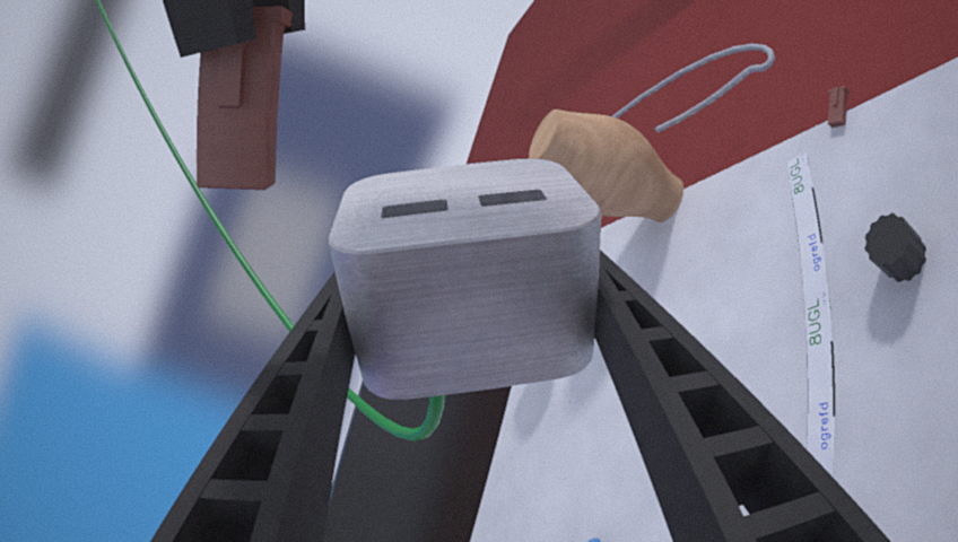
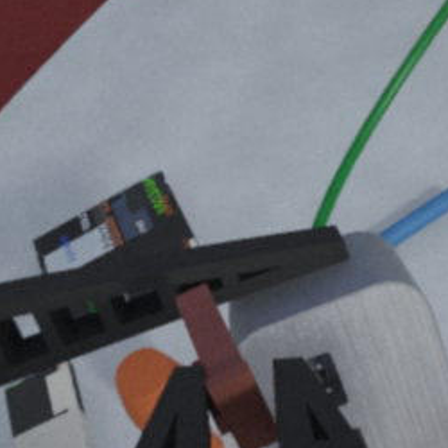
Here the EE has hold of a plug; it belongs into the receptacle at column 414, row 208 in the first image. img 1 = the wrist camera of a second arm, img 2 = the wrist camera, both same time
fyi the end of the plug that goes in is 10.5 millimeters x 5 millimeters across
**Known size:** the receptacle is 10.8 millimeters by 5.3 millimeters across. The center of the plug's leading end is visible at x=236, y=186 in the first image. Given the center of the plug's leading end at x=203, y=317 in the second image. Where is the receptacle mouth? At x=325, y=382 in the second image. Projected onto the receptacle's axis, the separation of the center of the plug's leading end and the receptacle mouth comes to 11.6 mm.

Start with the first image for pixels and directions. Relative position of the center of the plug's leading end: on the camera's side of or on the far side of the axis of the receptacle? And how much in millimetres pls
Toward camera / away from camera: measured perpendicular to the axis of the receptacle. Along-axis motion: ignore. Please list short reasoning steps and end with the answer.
The first image: leading end at x=236, y=186, receptacle at x=414, y=208
The second image: leading end at x=203, y=317, receptacle at x=325, y=382
Let g be the gap along the axis, d the offset away from the first image's camera, and s the offset to the right in the first image
s ≈ -25.7 mm
In the first image it looks 6.8 mm out along the axis: 0.93 g + 0.36 d + 0.06 s = 6.8
In the second image it looks -14.4 mm across the axis (right is positive): 0.95 d + 0.32 s = -14.4
Solving: g = 11.5 mm, d = -6.5 mm
Answer: Camera's side, 6.5 mm

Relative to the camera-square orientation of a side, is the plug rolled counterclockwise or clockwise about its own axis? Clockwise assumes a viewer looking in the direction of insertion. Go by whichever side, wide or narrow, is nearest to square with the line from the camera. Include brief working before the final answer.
Across its leading end, its midline runs from x=202, y=185 to x=271, y=187
Square to the camera, that would run from x=199, y=187 to x=272, y=185
So it's rolled about 20° clockwise
Answer: Clockwise

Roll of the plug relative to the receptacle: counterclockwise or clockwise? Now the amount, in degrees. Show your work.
Across its leading end, its midline runs from x=202, y=185 to x=271, y=187
Matched to the receptacle, that would run from x=202, y=185 to x=271, y=187
So it's rolled about 0°
Answer: 0°

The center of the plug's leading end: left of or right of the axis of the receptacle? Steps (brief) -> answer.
Leading end at x=236, y=186, receptacle at x=414, y=208
Gap along the axis ≈ 11.6 mm
Pushed straight in, it lands at x=256, y=260
Its miss has a component of 166.6 px left
Scale that way ≈ 6.48 px/mm
Offset = 166.6 / 6.48 = 25.7 mm
Answer: Left

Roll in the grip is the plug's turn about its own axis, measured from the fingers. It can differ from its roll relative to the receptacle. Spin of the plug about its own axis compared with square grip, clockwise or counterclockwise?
Counterclockwise

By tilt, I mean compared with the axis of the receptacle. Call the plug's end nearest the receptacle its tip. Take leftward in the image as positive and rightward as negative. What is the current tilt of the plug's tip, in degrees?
13°

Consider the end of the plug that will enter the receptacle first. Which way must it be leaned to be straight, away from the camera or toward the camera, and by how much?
Away from the camera, 7°

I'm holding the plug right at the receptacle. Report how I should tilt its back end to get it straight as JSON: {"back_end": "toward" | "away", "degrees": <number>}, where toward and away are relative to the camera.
{"back_end": "toward", "degrees": 7}
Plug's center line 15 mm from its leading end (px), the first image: x=239, y=76
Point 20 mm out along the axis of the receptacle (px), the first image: x=399, y=86
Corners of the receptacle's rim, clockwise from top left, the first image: x=382, y=206, x=446, y=198, x=448, y=210, x=380, y=218
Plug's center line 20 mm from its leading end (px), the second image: x=238, y=396
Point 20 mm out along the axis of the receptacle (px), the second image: x=342, y=446
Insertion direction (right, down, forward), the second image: [-0.04, -0.48, 0.87]
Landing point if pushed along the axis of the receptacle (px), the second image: x=203, y=288
